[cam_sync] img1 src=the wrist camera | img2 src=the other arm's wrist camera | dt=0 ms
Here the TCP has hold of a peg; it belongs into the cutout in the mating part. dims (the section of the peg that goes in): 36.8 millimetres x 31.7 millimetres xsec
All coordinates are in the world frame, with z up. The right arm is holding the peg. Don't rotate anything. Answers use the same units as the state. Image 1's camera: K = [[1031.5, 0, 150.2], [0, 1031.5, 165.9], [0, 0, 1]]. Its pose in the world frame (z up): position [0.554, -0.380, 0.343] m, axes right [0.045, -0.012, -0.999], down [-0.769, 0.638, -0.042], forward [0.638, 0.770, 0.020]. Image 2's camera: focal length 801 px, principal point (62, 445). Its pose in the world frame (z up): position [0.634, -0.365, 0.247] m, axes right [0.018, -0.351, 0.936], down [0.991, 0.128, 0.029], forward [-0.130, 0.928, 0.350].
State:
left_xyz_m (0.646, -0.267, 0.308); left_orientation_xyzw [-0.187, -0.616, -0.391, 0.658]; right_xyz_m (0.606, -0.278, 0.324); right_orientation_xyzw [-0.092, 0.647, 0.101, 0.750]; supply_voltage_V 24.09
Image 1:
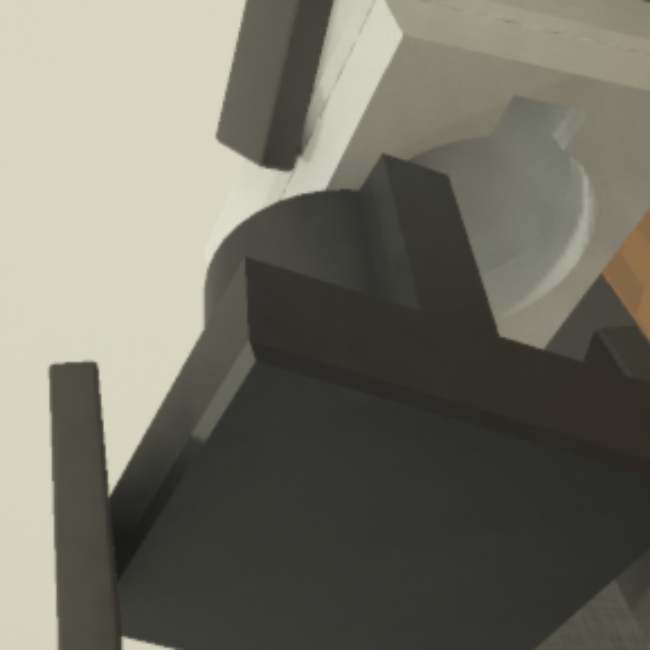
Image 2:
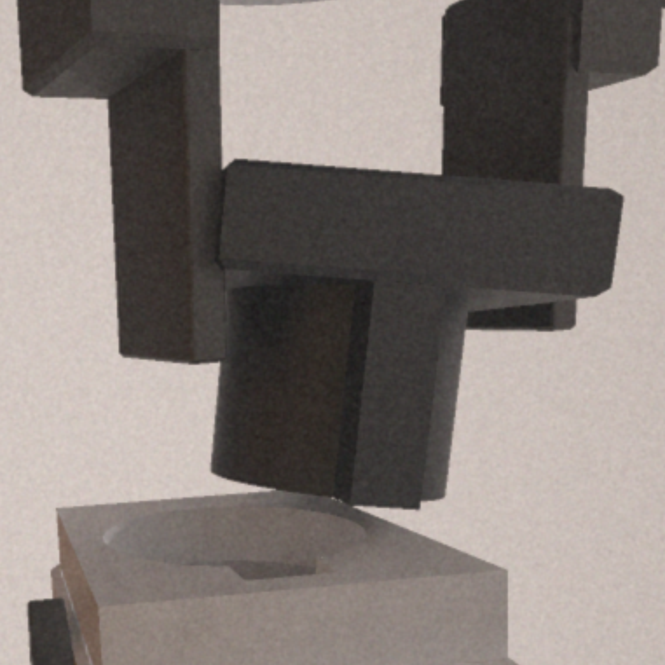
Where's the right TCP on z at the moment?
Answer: 0.324 m

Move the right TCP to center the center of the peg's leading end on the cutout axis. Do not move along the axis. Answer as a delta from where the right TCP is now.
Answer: (0.003, -0.003, -0.017)
